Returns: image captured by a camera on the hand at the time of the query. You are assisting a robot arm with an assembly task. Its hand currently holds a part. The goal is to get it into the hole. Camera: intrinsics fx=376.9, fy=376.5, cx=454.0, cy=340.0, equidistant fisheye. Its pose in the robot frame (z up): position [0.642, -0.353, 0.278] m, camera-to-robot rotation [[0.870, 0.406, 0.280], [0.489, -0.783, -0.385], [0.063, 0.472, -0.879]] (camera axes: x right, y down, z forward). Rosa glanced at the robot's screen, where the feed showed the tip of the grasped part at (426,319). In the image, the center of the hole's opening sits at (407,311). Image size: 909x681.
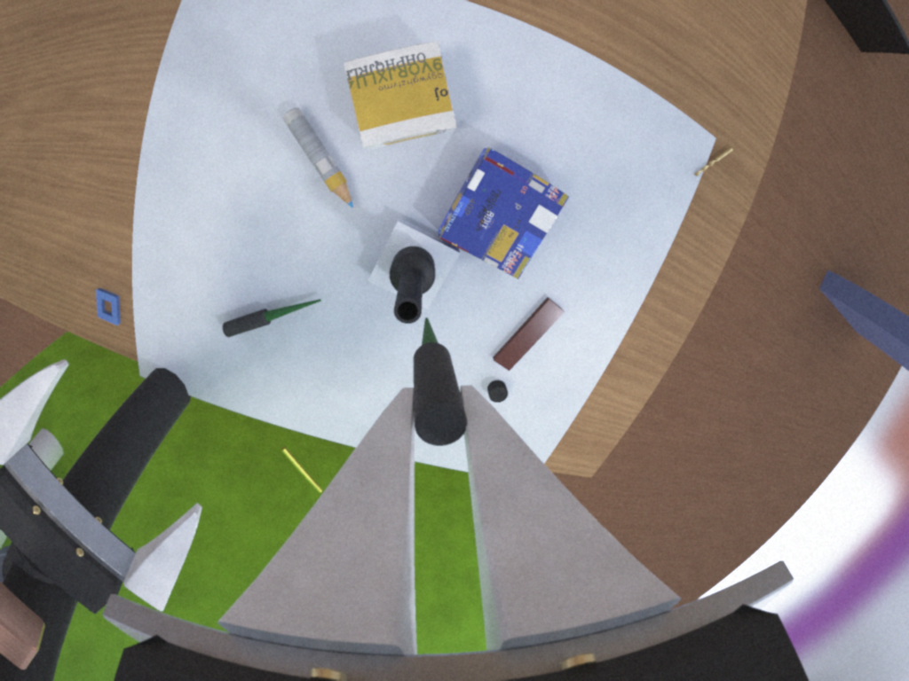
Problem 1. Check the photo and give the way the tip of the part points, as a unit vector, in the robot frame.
[0.03, -0.15, -0.99]

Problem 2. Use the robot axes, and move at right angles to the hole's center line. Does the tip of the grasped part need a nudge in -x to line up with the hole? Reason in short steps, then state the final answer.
Move right ≈ -10.0 mm, along [0.92, 0.40, 0.00]
Move away from the camera ≈ 1.5 mm, along [0.40, -0.92, 0.00]
x: -10.0 × 0.92 + 1.5 × 0.4 = -8.6 mm
Answer: Yes

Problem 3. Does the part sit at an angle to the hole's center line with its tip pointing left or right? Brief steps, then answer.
Tip at (426,319)
50 mm back along its center line: (431,357)
If it were straight, that would be at (426,374)
The difference has a component of 4.0 px right
At about 2.65 px/mm, that's 4.0 / 2.65 = 1.5 mm
Its tail end leans asin(1.5 / 50) = 2° that way, so its tip points left
Answer: Left

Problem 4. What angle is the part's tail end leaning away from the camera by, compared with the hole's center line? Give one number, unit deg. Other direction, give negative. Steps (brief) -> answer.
If it were straight, the part would be seen about 25° from end-on
It's seen about 17° from end-on
Its tail end leans 25 - 17 = 8° towards the camera, so its tip points away from the camera
Answer: -8

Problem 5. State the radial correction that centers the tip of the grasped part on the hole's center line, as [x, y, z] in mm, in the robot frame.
[-8.6, -5.4, 0.0]

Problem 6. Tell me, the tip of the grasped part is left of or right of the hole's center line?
Right

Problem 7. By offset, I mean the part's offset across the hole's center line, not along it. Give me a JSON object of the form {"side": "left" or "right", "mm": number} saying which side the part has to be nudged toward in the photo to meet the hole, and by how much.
{"side": "left", "mm": 10.0}
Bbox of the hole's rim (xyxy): [397, 301, 417, 320]
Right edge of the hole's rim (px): (417,311)
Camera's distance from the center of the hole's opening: 20.0 cm
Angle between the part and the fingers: 9°
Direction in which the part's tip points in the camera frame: [-0.11, -0.34, 0.93]
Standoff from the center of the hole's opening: 12.2 mm
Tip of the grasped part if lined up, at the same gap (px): (406,320)
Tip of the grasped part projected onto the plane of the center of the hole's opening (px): (426,309)
